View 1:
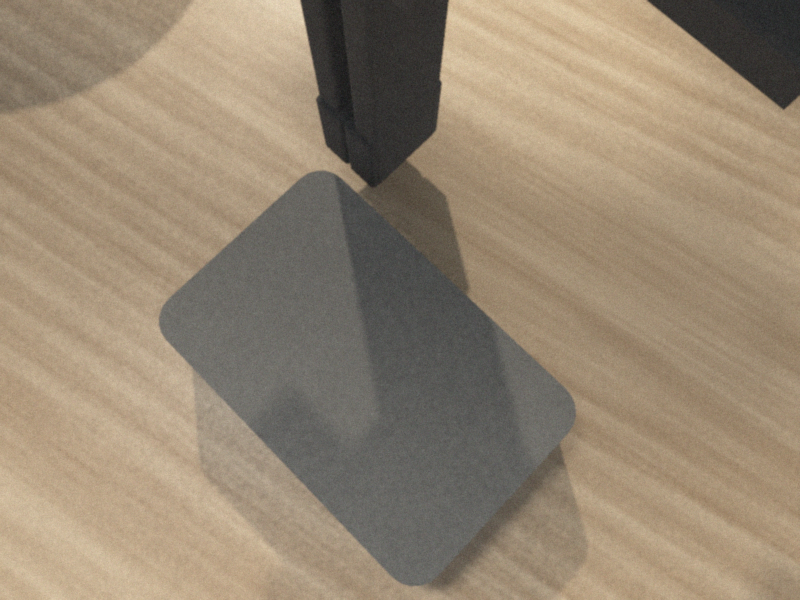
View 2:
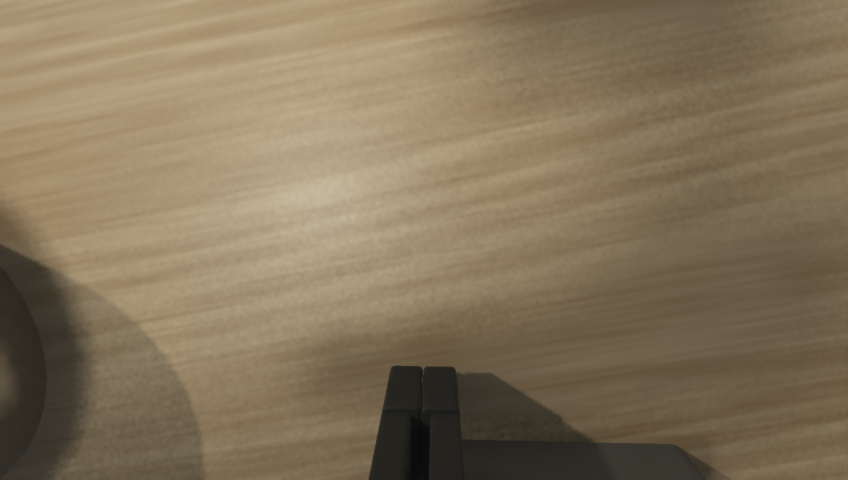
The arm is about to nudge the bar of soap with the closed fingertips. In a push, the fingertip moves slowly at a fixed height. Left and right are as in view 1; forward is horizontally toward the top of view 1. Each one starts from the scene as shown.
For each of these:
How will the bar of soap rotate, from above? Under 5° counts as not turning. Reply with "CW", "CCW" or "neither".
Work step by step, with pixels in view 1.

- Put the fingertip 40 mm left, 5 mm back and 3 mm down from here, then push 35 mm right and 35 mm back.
Center of mass: (366, 371)
Path: (228, 158) to (360, 285)
Looking along the push, its line passes 14 mm left of the center of mass.
Pushing on the left turns it clockwise.
Answer: CW

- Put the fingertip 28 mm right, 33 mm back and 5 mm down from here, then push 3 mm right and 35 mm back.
Center of mass: (366, 371)
Path: (490, 263) to (507, 401)
Looking along the push, its line passes 34 mm left of the center of mass.
Pushing on the left turns it clockwise.
Answer: CW

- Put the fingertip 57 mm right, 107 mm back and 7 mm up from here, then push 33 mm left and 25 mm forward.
Center of mass: (366, 371)
Path: (643, 580) to (488, 459)
Looking along the push, its line passes 1 mm right of the center of mass.
That leaves almost no lever to turn it.
Answer: neither

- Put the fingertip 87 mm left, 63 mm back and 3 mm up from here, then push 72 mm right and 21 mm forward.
Center of mass: (366, 371)
Path: (7, 373) to (318, 288)
Looking along the push, its line passes 22 mm left of the center of mass.
Pushing on the left turns it clockwise.
Answer: CW

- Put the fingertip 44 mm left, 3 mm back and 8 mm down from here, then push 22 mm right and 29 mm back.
Center of mass: (366, 371)
Path: (219, 159) to (297, 263)
Looking along the push, its line passes 3 mm left of the center of mass.
That leaves almost no lever to turn it.
Answer: neither

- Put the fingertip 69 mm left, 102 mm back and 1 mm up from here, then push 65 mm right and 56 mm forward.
Center of mass: (366, 371)
Path: (71, 550) to (364, 307)
Looking along the push, its line passes 12 mm left of the center of mass.
Pushing on the left turns it clockwise.
Answer: CW
